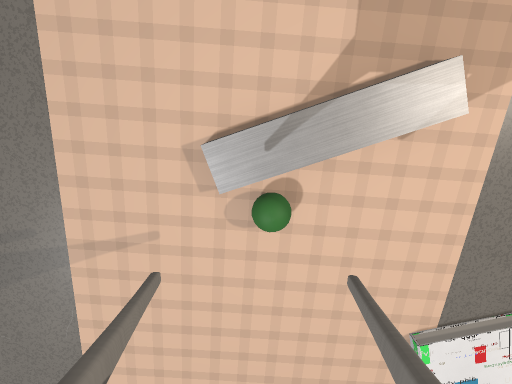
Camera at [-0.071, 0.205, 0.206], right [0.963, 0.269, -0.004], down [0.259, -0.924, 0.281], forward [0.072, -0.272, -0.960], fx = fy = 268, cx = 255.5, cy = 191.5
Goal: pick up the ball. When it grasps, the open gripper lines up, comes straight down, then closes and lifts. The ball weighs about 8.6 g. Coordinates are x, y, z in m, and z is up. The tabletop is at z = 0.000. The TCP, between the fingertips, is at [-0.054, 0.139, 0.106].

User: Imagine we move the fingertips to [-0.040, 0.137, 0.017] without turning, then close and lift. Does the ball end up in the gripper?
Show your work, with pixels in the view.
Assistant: Open fingertips: [219, 213] and [325, 215]
Their height above the table: 0.017 m
Way in: clear.
The fingers overlap it by 0.013 m from their tips.
Width at the pads: 0.028 m
Once gripped, the pads press on it about 10° from head-on.
Weight: about 8.6 g
Center of mass: [271, 212], 0.001 m horizontally from the middle of where it's gripped
The pads can hold that.
Answer: Yes
